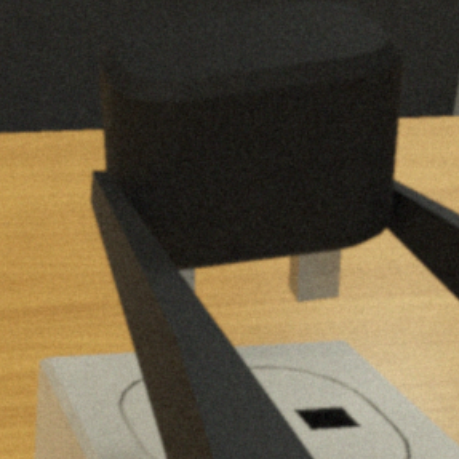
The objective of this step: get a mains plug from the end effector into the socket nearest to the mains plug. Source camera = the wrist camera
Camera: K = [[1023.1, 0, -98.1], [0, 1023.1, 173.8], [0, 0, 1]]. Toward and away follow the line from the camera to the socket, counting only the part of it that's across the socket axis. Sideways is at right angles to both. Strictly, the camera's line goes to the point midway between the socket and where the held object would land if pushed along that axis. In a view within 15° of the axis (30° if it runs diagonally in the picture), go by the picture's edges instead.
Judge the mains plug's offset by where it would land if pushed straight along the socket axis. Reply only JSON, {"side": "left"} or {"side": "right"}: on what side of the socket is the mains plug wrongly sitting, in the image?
{"side": "left"}
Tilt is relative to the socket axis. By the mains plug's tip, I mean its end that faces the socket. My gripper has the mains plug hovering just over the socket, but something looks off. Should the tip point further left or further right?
Further left.
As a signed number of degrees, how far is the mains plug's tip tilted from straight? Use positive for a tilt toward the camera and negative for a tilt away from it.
-11°
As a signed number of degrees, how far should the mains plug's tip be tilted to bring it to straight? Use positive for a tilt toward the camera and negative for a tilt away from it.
+11°
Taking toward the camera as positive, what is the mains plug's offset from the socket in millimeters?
-8 mm
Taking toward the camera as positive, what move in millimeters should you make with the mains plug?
8 mm
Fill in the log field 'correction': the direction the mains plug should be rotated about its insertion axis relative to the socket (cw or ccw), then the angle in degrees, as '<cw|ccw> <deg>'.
ccw 7
